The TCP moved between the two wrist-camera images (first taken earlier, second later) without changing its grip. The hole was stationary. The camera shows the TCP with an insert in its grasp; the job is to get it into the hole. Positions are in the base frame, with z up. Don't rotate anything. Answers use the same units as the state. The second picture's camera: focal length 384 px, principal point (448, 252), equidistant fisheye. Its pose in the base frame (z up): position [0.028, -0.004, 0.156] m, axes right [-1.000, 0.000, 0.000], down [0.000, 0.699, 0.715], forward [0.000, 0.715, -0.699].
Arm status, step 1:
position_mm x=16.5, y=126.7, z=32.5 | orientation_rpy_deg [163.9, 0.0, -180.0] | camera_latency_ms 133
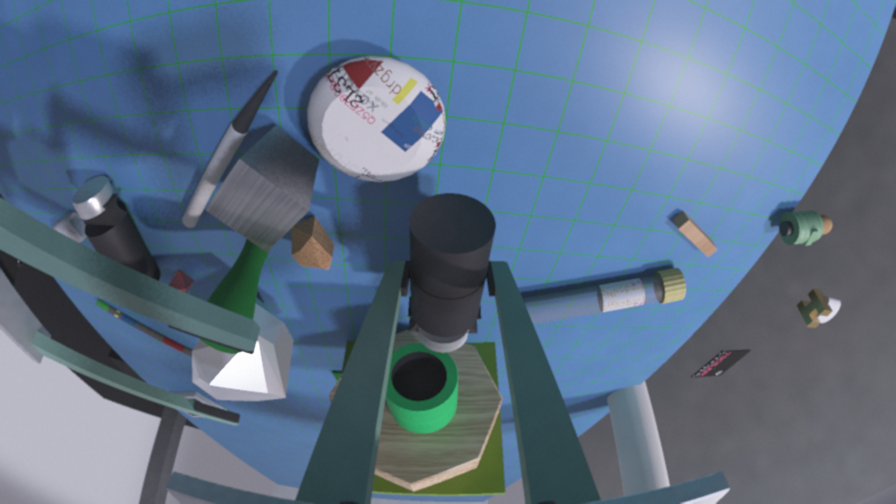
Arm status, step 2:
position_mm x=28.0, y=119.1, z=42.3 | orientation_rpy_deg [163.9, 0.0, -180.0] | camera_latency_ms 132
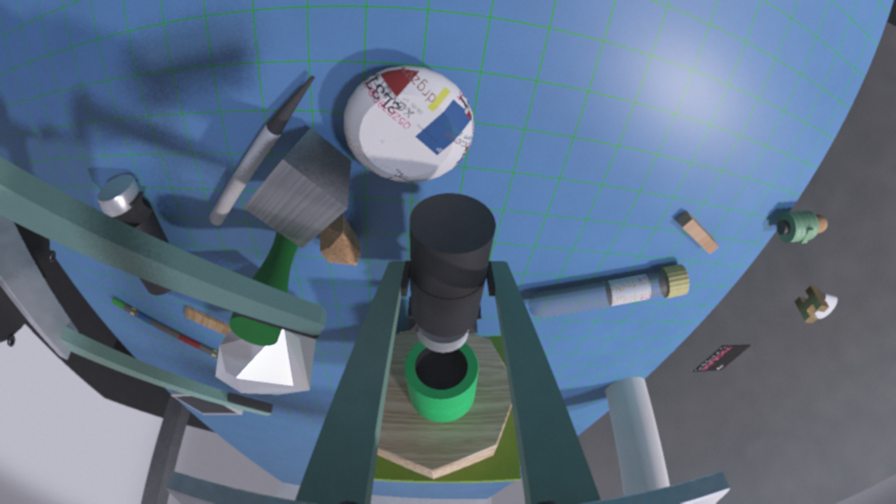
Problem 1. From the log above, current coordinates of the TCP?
x=28.0, y=119.1, z=42.3

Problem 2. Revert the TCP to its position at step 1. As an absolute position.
x=16.5, y=126.7, z=32.5

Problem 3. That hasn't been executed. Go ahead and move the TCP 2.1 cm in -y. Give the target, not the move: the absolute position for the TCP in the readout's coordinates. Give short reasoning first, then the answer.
Now at x=28.0, y=119.1, z=42.3
Move by x=0.0, y=-21.0, z=0.0
x: 28.0 + 0.0 = 28.0
y: 119.1 - 21.0 = 98.1
z: 42.3 + 0.0 = 42.3
Answer: x=28.0, y=98.1, z=42.3
